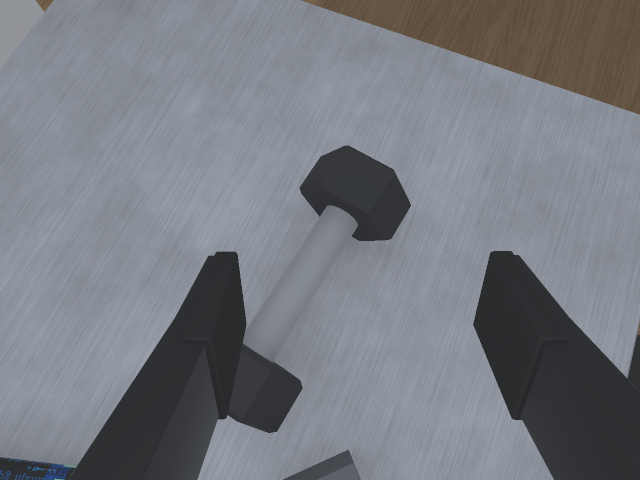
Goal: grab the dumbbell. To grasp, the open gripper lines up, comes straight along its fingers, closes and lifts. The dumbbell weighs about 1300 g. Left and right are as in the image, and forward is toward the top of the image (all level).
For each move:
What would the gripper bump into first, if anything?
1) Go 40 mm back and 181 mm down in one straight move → The dumbbell
